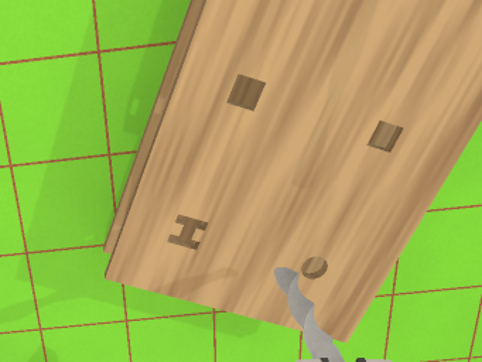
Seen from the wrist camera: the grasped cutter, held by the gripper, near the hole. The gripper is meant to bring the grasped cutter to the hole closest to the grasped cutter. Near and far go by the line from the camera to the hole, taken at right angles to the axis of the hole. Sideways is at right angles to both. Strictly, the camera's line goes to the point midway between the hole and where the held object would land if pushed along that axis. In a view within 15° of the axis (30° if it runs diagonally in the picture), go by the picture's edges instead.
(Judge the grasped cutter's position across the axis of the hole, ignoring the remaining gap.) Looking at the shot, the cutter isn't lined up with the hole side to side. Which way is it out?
Left
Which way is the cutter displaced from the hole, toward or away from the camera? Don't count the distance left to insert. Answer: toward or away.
toward
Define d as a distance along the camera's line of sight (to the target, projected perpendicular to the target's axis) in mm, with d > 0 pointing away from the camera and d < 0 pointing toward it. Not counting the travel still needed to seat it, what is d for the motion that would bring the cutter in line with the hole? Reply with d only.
8.0
